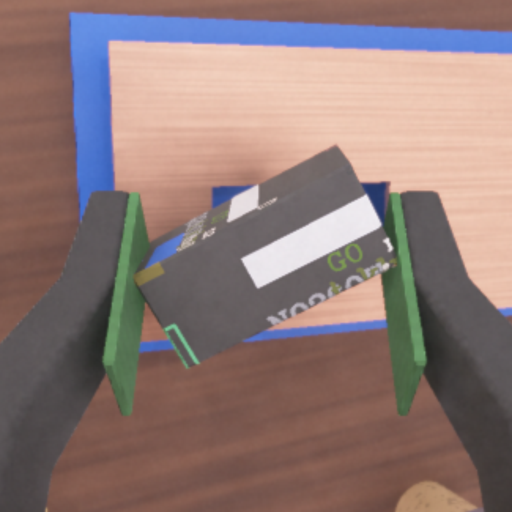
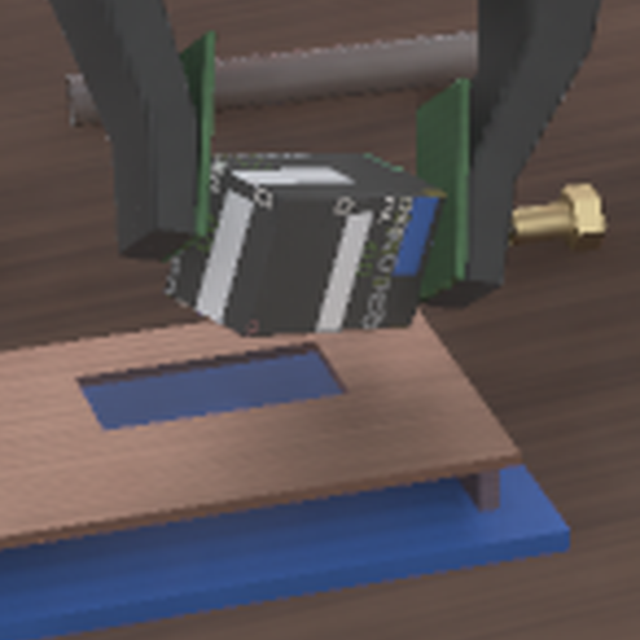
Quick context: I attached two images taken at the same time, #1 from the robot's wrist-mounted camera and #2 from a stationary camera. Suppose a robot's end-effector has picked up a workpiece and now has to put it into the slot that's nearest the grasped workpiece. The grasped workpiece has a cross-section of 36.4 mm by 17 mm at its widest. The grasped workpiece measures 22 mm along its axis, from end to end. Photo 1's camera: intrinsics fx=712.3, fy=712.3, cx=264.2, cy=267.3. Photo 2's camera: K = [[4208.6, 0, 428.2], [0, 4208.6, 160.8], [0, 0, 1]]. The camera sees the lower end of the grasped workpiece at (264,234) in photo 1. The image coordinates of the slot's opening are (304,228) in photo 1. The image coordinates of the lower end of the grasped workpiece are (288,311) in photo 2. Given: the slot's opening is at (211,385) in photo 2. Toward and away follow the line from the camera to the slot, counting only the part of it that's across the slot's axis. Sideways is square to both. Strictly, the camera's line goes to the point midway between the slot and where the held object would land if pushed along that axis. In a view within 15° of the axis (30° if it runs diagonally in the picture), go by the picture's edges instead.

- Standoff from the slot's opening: 10.7 mm
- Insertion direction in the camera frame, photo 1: [-0.31, -0.21, 0.93]
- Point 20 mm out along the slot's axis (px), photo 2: (208,262)
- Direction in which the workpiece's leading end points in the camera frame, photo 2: [-0.27, 0.93, 0.24]

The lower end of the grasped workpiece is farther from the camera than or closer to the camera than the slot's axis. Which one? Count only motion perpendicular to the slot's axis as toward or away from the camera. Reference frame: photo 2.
Farther

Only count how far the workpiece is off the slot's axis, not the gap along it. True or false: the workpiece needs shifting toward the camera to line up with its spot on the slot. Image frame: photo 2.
True

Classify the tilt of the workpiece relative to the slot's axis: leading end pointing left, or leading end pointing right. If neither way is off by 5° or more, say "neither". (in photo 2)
Left

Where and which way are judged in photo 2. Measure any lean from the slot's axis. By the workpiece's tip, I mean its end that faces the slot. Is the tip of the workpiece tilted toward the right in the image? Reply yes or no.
no
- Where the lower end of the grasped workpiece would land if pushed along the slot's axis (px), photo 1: (247,225)

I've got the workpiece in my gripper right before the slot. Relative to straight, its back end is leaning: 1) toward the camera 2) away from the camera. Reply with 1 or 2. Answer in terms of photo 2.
2

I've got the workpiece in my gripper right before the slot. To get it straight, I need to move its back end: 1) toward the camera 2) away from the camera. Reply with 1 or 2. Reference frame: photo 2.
1
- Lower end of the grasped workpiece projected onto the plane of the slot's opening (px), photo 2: (290,377)

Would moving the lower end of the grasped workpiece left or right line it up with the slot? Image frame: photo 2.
Left
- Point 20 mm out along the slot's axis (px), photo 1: (346,247)

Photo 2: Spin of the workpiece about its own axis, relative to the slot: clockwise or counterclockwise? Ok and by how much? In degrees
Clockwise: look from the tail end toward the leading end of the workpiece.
29° counterclockwise
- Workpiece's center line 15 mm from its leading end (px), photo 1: (264,258)
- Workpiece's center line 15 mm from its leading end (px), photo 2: (315,216)
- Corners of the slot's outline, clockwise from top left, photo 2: (74,377), (315,341), (350,393), (103,431)

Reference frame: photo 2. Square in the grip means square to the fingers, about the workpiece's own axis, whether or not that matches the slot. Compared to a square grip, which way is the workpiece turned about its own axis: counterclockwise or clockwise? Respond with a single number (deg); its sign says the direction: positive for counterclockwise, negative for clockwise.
28

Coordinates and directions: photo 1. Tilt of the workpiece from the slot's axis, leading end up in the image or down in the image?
Up

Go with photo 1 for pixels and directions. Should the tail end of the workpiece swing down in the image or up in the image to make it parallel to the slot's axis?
Up
